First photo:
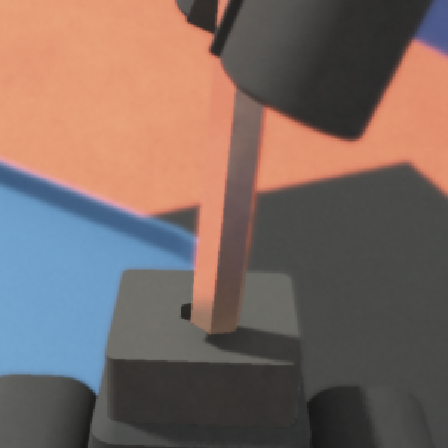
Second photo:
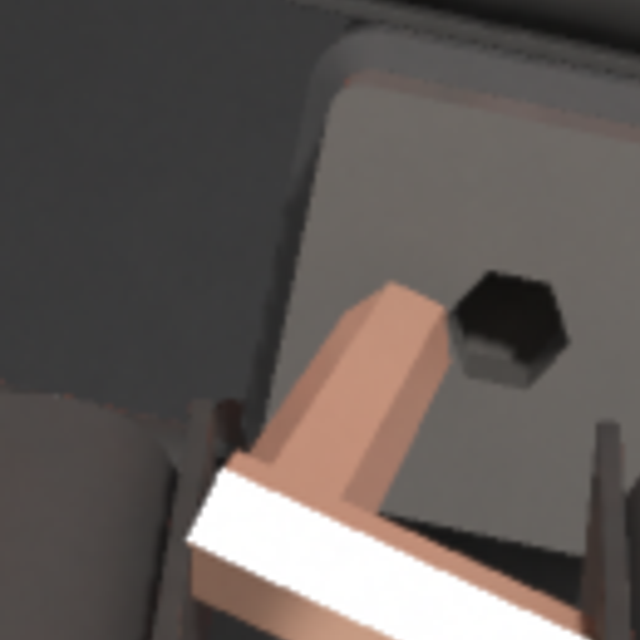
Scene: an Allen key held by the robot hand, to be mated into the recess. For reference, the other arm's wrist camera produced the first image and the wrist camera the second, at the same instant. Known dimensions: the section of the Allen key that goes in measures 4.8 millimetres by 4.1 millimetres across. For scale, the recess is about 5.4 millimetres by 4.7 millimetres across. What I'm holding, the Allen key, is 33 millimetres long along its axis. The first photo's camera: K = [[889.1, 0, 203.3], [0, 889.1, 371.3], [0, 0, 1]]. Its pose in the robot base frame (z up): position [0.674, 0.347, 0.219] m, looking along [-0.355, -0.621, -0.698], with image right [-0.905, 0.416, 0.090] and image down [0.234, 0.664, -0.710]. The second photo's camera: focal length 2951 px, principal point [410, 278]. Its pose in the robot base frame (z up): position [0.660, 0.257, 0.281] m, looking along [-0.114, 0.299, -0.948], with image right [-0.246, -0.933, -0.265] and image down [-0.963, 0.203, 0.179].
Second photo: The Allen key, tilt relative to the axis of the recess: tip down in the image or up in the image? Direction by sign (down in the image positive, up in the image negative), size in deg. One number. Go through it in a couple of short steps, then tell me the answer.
Tip at [398, 336]
30 mm back along its center line: [275, 546]
If it were straight, that would be at [349, 513]
The difference has a component of 35.1 px down in the image
At about 30.96 px/mm, that's 35.1 / 30.96 = 1.1 mm
Its tail end leans asin(1.1 / 30) = 2° that way, so its tip points up in the image
=> -2
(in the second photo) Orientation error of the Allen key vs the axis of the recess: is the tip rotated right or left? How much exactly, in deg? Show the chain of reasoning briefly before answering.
Tip at [398, 336]
30 mm back along its center line: [275, 546]
If it were straight, that would be at [349, 513]
The difference has a component of 74.5 px left
At about 31.77 px/mm, that's 74.5 / 31.77 = 2.3 mm
Its tail end leans asin(2.3 / 30) = 4° that way, so its tip points right
=> right, 4 deg
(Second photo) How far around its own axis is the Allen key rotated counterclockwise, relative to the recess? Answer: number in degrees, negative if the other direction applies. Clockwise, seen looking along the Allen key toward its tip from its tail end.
-12
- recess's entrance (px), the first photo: [205, 312]
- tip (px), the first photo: [215, 322]
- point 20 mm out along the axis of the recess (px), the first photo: [212, 102]
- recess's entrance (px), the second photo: [507, 330]
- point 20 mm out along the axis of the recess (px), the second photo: [499, 434]
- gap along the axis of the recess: 1.3 mm
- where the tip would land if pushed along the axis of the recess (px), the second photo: [399, 330]
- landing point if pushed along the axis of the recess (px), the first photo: [215, 335]
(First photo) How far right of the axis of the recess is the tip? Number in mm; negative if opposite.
1.0
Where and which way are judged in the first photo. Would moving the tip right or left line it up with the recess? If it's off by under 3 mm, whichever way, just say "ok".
ok
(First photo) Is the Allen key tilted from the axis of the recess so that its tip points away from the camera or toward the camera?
away
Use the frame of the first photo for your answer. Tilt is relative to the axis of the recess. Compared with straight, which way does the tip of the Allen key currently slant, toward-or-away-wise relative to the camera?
Away from the camera
